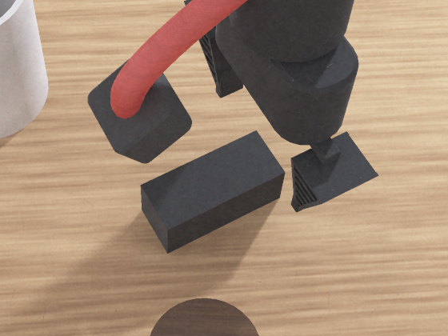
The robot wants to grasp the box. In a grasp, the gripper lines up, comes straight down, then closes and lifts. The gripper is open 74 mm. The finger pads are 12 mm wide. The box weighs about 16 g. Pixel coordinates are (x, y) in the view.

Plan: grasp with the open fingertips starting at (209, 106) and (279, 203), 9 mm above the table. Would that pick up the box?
Yes.
